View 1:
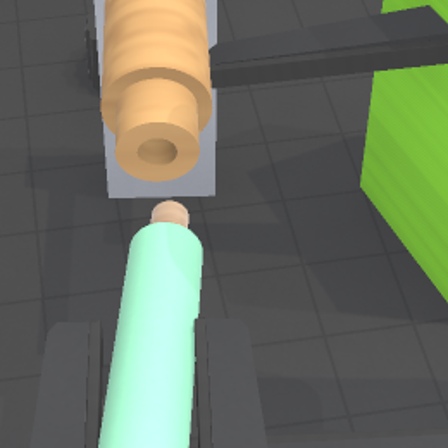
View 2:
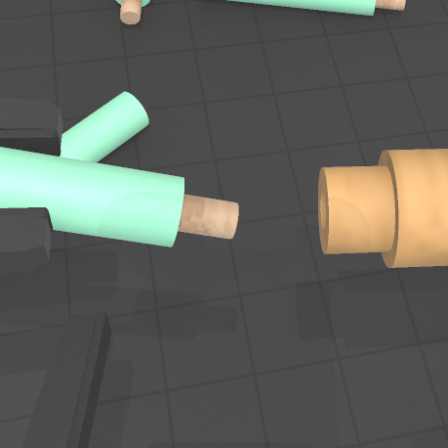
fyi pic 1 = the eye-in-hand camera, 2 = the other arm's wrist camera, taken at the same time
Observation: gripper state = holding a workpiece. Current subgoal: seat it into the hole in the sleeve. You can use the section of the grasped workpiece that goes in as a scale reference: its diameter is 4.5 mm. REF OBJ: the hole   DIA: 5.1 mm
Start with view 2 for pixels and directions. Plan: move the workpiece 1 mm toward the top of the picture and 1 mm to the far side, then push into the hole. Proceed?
Not yet. Tilt the workpiece's rear end 11° toward the bottom of the picture and 8° to the far side, pivoting on its tip. Then make that move, and slide it straight in.
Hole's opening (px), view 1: (157, 152)
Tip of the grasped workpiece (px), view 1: (170, 215)
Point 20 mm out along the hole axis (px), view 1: (159, 276)
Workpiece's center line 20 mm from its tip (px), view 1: (157, 327)
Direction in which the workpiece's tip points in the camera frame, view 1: [0.08, -0.47, 0.88]
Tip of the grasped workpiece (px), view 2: (234, 221)
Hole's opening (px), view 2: (323, 210)
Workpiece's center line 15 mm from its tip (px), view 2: (111, 201)
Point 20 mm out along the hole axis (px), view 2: (162, 215)
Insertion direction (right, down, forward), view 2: [0.99, -0.01, 0.13]
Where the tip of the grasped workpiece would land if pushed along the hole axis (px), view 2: (324, 218)
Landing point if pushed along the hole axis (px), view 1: (168, 149)
